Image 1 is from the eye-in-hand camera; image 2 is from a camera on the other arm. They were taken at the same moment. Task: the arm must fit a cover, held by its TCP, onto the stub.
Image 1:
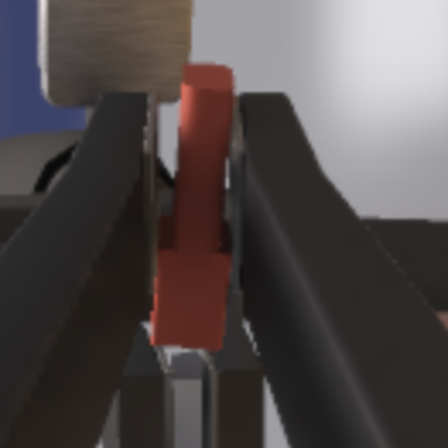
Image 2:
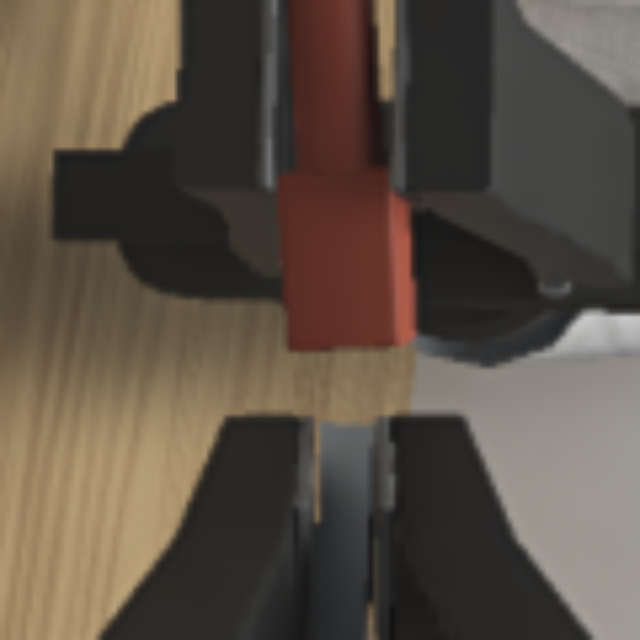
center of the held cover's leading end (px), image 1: (186, 328)
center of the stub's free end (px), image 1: (186, 366)
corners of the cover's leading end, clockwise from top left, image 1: (153, 307), (219, 312), (221, 351), (150, 346)
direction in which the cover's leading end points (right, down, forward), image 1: [-0.07, 0.93, 0.35]
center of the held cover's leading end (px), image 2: (352, 346)
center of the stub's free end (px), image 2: (350, 423)
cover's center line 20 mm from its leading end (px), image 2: (339, 121)
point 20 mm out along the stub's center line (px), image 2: (358, 200)
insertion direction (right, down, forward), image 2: [-0.04, 1.00, 0.05]
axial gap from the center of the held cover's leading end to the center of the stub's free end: 6.9 mm
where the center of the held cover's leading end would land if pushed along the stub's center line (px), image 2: (350, 423)
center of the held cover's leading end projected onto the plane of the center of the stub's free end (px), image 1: (186, 365)
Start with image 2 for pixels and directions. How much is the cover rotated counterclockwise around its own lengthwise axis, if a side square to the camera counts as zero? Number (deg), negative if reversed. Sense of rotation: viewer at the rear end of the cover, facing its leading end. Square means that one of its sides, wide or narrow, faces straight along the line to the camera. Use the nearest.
-8
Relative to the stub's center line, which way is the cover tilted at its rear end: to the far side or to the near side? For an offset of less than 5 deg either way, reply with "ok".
near side
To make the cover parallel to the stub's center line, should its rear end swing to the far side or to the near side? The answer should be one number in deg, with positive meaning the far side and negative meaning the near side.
7
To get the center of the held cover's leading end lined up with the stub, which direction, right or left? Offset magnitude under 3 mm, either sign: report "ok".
ok
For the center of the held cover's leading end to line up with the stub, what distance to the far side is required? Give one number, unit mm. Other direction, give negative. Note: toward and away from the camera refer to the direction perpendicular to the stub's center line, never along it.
0.1
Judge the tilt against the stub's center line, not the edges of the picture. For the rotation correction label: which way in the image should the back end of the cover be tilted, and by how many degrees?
Right, 5°
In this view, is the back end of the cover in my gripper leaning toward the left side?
Yes
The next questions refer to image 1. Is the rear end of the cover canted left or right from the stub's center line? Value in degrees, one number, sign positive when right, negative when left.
4
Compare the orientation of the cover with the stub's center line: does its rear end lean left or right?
right
